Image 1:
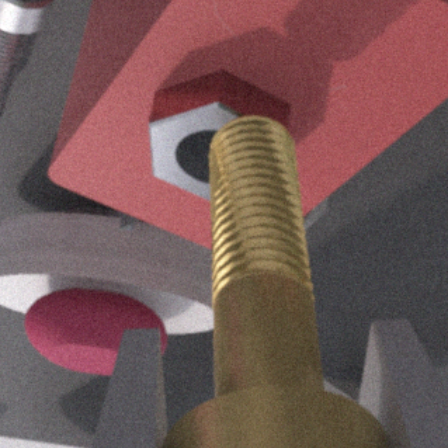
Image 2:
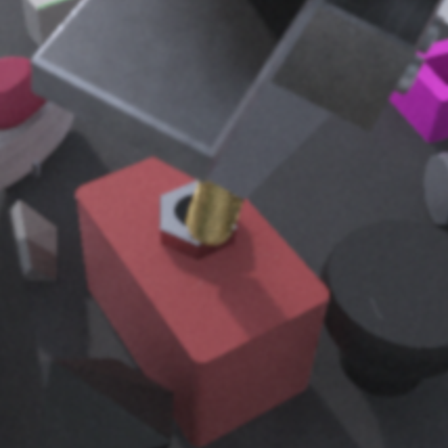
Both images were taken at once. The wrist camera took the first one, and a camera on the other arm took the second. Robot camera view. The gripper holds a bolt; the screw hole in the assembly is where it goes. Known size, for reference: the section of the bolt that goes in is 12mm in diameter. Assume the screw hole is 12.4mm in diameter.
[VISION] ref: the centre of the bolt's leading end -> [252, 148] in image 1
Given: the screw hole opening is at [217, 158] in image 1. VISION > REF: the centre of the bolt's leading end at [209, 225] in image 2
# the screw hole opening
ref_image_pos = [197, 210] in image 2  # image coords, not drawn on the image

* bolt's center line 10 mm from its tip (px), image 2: [216, 204]
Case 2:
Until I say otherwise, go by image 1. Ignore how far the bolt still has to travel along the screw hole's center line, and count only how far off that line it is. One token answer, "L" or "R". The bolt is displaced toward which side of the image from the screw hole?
R
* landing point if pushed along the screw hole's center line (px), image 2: [208, 231]
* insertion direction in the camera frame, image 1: [0.08, -0.85, 0.52]
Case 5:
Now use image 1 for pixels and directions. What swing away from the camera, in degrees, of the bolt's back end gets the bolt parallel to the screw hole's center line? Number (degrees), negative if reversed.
+14
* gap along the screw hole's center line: 2.6 mm
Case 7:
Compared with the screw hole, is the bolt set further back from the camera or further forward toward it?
Further forward
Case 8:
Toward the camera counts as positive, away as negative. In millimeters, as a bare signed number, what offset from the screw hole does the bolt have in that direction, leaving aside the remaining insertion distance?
6.2
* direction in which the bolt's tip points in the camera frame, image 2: [-0.13, 0.48, 0.87]
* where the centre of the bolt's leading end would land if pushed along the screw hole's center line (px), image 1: [253, 134]
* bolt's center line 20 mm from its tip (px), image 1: [259, 246]
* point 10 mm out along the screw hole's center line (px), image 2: [198, 183]
